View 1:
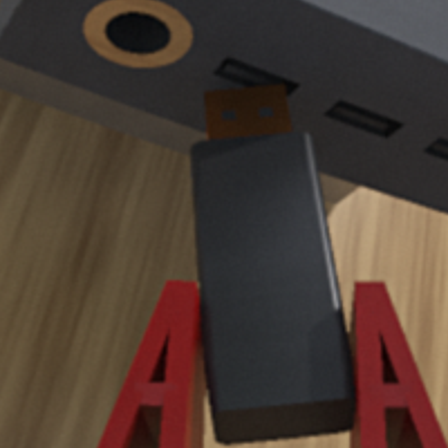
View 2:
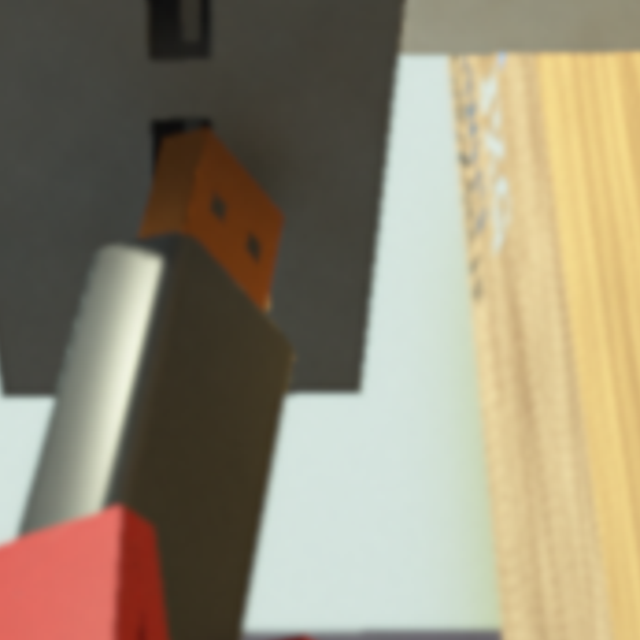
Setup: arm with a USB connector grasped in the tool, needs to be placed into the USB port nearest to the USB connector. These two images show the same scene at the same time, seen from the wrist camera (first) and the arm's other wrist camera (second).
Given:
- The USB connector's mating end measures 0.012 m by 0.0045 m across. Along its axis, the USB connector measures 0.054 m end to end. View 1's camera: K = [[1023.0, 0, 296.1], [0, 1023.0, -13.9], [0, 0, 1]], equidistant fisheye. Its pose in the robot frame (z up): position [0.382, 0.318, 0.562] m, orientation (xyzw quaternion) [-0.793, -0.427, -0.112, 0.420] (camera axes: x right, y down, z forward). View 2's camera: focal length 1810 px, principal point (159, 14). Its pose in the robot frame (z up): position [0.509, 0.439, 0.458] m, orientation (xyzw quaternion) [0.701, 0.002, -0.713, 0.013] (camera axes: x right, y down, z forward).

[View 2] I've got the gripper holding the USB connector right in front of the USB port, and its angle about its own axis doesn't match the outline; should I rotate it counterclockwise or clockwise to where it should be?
Rotate it 32° clockwise.
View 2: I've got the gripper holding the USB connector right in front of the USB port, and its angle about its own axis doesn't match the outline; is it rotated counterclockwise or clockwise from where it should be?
It's rotated 32° counterclockwise from where it should be.
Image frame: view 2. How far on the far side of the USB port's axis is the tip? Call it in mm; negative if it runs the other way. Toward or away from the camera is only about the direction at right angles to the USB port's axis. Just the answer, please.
0
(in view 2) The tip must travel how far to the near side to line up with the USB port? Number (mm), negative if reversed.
0
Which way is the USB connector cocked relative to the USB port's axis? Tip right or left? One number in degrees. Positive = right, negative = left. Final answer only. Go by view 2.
12
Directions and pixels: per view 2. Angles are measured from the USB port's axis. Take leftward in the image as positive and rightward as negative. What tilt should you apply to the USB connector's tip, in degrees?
12°
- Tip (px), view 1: (244, 97)
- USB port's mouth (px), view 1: (256, 79)
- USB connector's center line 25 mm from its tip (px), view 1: (260, 229)
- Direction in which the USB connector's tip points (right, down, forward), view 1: [-0.12, -0.61, 0.78]
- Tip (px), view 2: (225, 176)
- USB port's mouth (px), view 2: (182, 166)
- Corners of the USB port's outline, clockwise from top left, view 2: (150, 118), (212, 117), (212, 211), (153, 212)
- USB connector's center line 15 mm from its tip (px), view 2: (189, 332)
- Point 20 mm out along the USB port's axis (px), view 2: (184, 382)
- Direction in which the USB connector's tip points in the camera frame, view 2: [0.20, -0.72, 0.67]
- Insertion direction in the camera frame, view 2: [0.00, -0.74, 0.68]
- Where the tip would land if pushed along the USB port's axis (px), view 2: (224, 165)
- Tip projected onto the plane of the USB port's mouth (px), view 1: (245, 91)
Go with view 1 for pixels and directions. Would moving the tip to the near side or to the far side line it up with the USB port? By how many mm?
3 mm to the near side
